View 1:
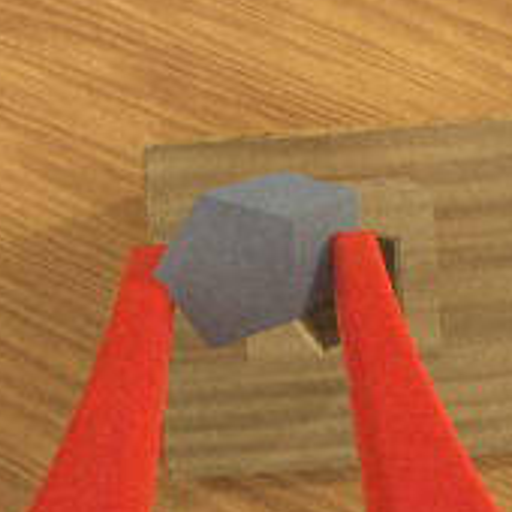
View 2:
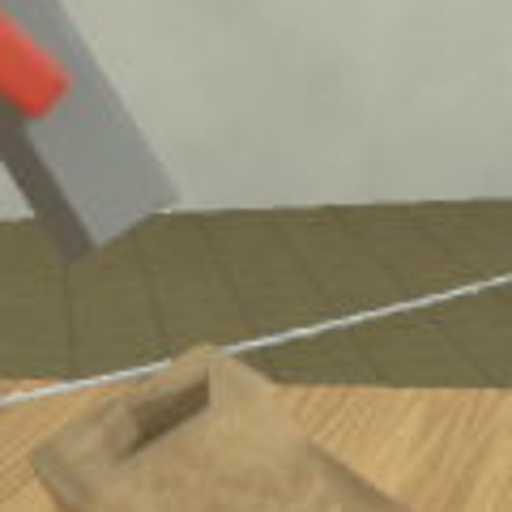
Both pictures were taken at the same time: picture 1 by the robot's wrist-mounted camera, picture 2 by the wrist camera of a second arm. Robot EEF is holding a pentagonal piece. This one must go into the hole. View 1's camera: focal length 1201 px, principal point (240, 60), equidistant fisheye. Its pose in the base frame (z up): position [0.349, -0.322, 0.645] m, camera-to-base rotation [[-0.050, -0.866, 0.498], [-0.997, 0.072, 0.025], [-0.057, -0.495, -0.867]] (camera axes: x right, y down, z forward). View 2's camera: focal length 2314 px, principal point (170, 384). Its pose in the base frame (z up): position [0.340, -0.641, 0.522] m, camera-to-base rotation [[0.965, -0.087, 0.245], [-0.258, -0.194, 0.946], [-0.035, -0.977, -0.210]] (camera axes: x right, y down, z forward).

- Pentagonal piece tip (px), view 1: (305, 232)
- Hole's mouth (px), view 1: (341, 286)
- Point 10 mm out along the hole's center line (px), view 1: (344, 295)
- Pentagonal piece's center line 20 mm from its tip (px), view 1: (271, 250)
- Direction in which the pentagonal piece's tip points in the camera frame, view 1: [0.28, 0.02, 0.96]
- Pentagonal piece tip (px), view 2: (127, 230)
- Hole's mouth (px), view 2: (143, 420)
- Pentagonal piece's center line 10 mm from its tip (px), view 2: (89, 170)
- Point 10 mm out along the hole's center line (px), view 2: (109, 361)
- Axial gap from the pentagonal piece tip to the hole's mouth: 23.2 mm
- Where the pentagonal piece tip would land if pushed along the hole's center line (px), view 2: (204, 366)
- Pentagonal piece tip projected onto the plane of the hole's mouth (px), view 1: (302, 218)
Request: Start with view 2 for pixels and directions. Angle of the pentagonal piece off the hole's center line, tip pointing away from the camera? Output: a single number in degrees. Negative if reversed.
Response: -15
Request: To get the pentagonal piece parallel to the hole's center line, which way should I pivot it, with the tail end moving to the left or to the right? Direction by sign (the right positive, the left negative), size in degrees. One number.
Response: 2
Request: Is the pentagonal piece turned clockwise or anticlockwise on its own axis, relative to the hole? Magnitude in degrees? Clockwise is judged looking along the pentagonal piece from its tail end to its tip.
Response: 0 deg
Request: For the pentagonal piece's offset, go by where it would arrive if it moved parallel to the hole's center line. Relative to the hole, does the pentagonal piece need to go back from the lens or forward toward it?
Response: Forward toward the lens, 7.4 mm.
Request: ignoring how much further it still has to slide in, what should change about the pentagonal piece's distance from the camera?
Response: make it closer
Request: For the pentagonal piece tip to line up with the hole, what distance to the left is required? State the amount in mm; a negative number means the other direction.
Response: 11.4
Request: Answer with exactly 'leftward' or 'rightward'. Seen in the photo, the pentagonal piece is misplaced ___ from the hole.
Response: rightward
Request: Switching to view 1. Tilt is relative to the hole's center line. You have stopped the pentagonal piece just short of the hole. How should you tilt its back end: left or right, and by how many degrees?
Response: Right, 15°
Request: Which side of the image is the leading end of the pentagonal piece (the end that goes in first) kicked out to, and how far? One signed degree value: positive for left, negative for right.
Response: -15°
